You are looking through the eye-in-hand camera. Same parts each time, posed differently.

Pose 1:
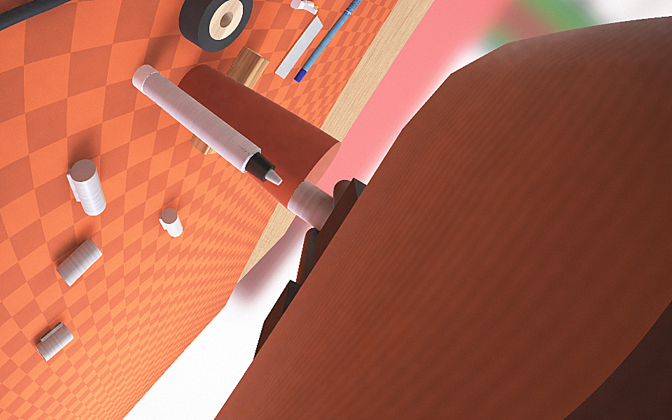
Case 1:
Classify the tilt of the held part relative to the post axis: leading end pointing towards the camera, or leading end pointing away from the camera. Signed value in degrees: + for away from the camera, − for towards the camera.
5.2
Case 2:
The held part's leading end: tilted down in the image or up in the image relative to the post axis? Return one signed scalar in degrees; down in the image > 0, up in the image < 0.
2.6
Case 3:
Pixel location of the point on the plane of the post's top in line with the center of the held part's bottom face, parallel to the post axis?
(281, 182)
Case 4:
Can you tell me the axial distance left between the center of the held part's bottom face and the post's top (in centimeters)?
0.9 cm

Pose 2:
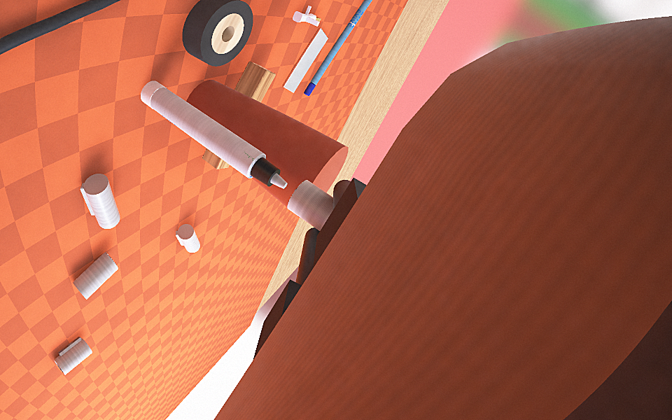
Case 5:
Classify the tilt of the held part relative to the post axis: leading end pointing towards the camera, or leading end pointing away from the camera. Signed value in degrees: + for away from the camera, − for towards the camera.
0.0
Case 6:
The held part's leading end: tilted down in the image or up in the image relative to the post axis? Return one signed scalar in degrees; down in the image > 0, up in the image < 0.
0.0
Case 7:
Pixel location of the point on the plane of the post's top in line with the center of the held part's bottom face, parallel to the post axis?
(285, 185)
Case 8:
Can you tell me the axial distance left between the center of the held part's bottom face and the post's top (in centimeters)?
0.7 cm

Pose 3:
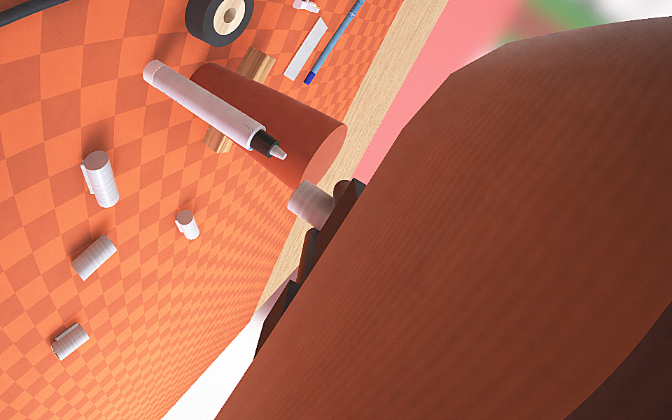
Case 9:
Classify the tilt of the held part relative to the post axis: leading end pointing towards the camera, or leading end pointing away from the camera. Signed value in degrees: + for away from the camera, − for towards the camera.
0.0
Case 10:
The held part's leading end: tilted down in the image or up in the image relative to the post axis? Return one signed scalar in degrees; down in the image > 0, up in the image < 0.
0.0
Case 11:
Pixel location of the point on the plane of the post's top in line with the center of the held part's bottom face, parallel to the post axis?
(272, 176)
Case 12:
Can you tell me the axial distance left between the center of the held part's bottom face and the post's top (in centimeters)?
1.4 cm

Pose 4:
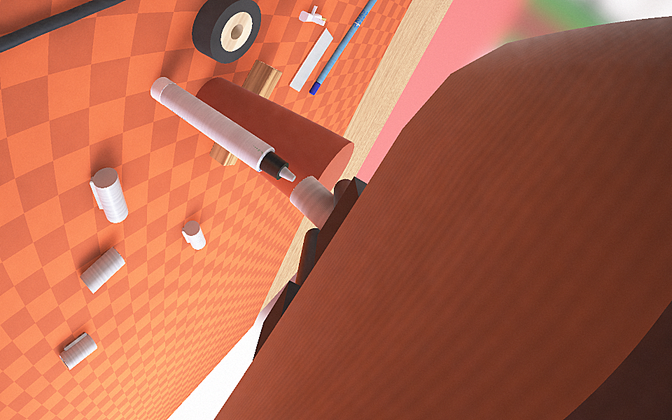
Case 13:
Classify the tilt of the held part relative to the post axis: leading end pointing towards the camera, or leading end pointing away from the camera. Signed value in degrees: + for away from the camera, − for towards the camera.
8.4
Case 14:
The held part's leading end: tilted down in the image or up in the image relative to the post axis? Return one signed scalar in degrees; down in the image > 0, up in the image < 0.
-7.9
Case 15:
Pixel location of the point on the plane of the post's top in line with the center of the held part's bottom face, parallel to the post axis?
(291, 181)
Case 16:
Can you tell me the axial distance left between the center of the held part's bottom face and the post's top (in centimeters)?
0.6 cm

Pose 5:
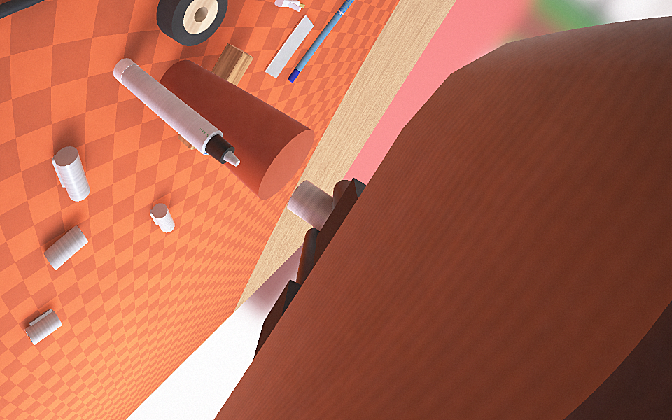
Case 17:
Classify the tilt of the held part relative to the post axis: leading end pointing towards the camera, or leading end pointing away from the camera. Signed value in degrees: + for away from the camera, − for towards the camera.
1.5
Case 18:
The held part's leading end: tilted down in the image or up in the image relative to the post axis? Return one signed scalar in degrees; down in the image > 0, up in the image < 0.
3.2
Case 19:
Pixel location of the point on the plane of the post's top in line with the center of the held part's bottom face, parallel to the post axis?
(249, 156)
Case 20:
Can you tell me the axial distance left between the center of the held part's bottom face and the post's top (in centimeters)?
2.8 cm

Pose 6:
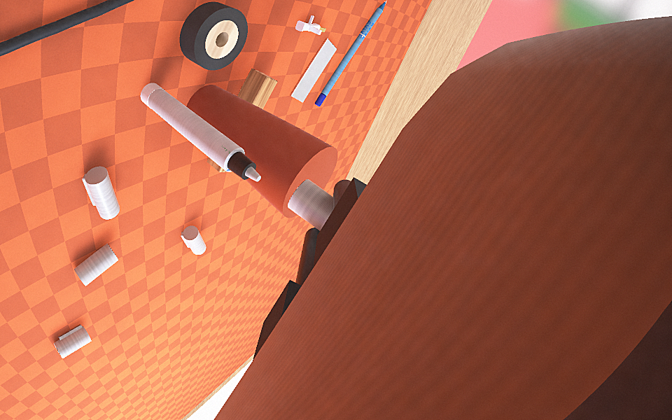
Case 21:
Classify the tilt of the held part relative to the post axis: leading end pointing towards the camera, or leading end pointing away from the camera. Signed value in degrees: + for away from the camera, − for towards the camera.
-8.5
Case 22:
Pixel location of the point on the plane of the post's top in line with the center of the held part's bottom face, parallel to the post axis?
(266, 169)
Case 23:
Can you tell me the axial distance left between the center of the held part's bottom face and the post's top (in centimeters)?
1.9 cm
